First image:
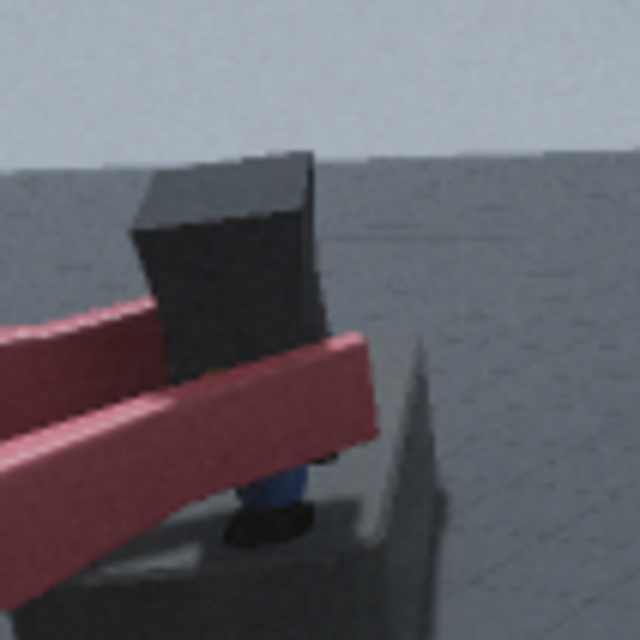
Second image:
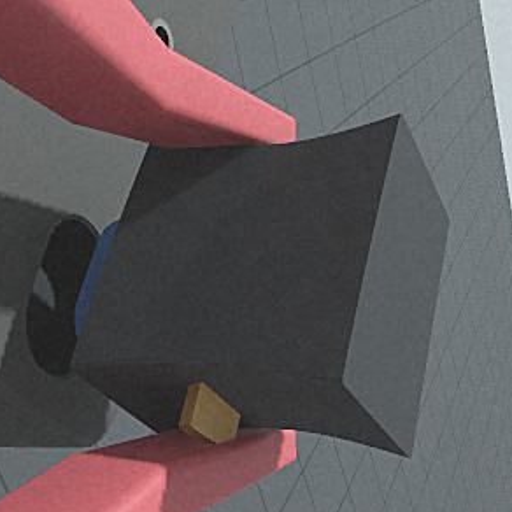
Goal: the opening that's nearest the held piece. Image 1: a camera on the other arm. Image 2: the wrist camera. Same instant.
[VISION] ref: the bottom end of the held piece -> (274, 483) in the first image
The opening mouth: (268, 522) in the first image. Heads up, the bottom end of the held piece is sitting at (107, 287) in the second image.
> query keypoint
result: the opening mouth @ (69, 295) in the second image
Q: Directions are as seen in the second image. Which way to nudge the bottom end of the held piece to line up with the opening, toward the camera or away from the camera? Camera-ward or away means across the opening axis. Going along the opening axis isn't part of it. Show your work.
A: The second image: tip at (107, 287), opening at (69, 295)
The first image: tip at (274, 483), opening at (268, 522)
Let g be the gap along the axis, d the offset away from the second image's camera, and s the offset downward in the second image
s ≈ -0.5 mm
In the second image it looks 4.7 mm out along the axis: 0.78 g + 0.62 d = 4.7
In the first image it looks 1.5 mm across the axis (right is positive): 0.9 d + 0.43 s = 1.5
Solving: g = 4.5 mm, d = 1.9 mm
Final answer: Toward
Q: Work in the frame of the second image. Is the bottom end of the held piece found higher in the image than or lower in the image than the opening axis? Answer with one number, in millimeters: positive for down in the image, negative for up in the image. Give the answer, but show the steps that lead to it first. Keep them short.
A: Tip at (107, 287), opening at (69, 295)
Gap along the axis ≈ 4.5 mm
Pushed straight in, it lands at (78, 290)
Its miss has a component of 4.0 px up in the image
Scale that way ≈ 8.5 px/mm
Offset = 4.0 / 8.5 = 0.5 mm
Final answer: -0.5
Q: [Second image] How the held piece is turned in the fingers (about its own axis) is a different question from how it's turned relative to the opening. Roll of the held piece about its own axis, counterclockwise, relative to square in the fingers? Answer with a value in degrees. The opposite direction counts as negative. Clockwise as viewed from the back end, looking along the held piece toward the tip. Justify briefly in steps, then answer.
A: Across its tip, its midline runs from (87, 350) to (128, 229)
Square in the fingers, that would run from (108, 357) to (108, 218)
So it's rolled about 29° clockwise
Final answer: -29
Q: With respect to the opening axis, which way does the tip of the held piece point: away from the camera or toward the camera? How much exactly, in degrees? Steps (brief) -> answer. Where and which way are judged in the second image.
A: If it were straight, the held piece would be seen about 54° from end-on
It's seen about 51° from end-on
Its back end leans 54 - 51 = 3° toward the camera, so its tip points away from the camera
Final answer: Away, 3°
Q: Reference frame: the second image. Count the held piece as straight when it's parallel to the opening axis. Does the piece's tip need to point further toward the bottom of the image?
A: Yes
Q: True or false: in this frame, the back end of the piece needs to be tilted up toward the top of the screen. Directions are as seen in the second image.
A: True
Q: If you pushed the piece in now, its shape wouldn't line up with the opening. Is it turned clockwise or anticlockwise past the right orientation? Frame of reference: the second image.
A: It's turned anticlockwise past it.
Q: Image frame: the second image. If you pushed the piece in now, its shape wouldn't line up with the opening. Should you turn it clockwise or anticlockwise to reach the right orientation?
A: Turn it clockwise.
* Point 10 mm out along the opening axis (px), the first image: (256, 446)
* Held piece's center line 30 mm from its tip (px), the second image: (337, 287)
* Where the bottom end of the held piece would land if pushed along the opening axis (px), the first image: (279, 517)
